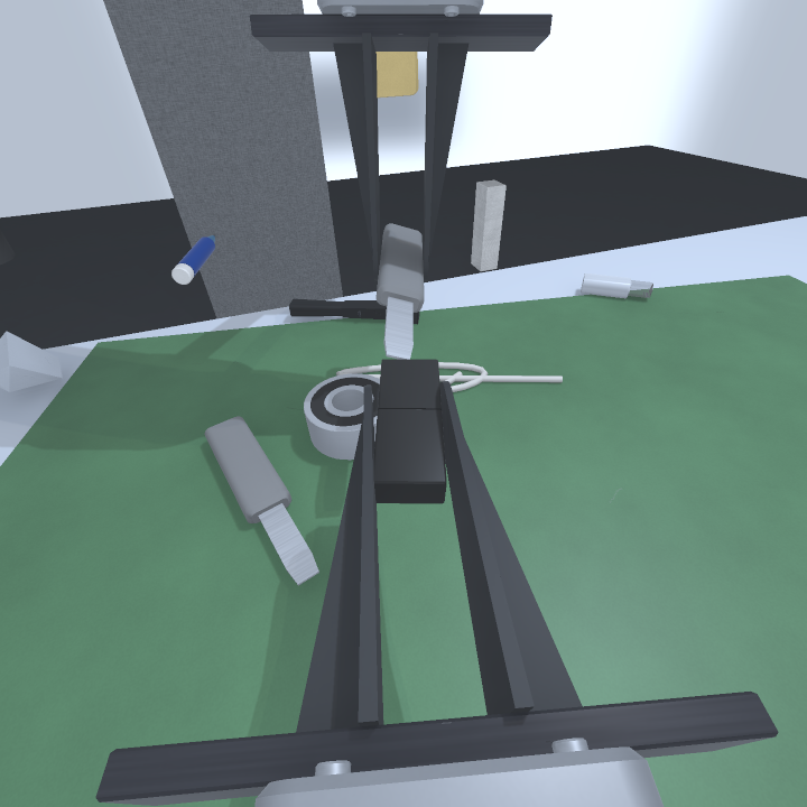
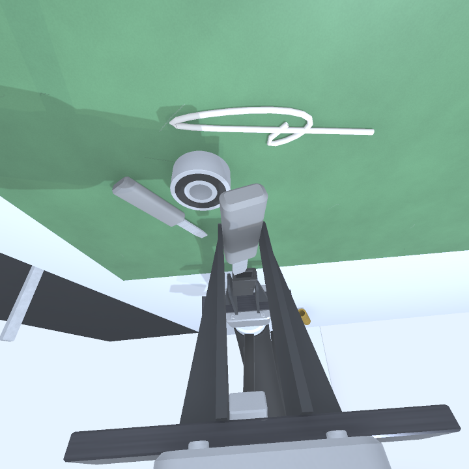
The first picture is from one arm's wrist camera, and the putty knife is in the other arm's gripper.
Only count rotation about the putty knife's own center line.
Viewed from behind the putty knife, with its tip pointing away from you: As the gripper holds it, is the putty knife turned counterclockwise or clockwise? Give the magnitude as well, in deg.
Counterclockwise, 16°
